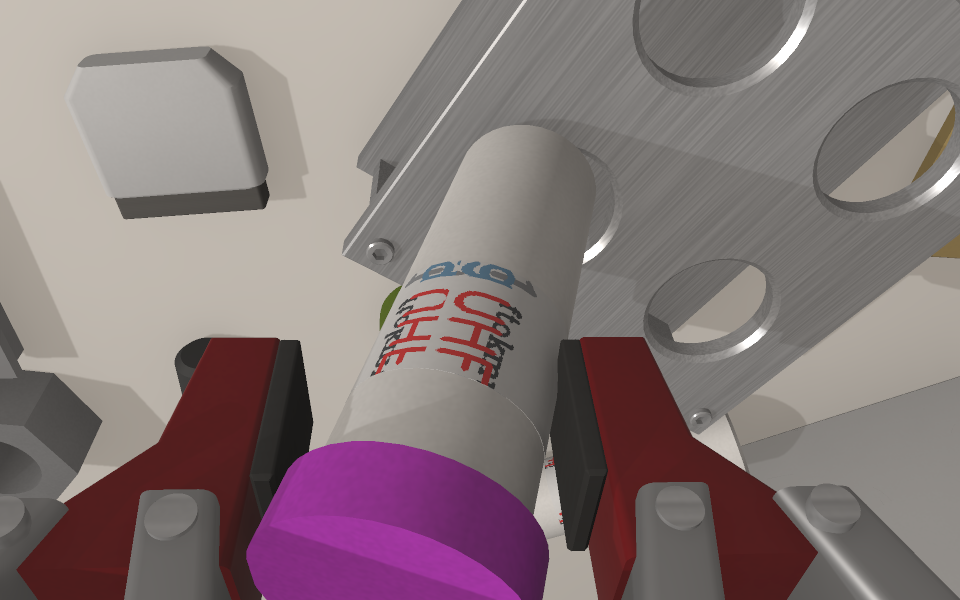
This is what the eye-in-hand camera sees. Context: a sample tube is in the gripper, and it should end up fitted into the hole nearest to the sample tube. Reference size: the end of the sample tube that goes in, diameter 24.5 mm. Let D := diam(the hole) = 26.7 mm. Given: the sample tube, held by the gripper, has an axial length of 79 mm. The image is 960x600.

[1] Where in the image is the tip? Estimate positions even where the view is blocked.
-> (527, 185)

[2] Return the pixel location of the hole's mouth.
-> (545, 213)

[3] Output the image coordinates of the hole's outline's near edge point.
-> (533, 152)

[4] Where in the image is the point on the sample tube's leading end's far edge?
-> (537, 236)

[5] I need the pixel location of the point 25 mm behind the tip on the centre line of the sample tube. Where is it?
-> (499, 270)

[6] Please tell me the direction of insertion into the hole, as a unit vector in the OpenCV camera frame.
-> [-0.05, -0.63, 0.77]

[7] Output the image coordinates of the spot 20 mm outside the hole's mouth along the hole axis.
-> (559, 278)

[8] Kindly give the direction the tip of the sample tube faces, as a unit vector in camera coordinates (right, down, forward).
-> [0.22, -0.64, 0.74]

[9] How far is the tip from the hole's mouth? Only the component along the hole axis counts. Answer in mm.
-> 3 mm

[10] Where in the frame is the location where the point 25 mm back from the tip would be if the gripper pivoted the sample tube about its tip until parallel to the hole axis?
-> (543, 269)

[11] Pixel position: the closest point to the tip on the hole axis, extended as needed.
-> (547, 222)

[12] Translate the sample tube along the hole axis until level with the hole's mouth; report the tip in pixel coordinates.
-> (525, 176)

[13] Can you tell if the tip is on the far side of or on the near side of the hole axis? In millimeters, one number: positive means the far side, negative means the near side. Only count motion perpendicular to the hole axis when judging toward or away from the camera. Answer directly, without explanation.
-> -9

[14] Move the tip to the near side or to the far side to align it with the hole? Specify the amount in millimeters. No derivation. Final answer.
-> far side, 9 mm

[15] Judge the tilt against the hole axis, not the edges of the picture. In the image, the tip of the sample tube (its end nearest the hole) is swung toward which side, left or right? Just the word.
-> right

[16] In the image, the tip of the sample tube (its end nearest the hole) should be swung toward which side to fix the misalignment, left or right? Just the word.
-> left
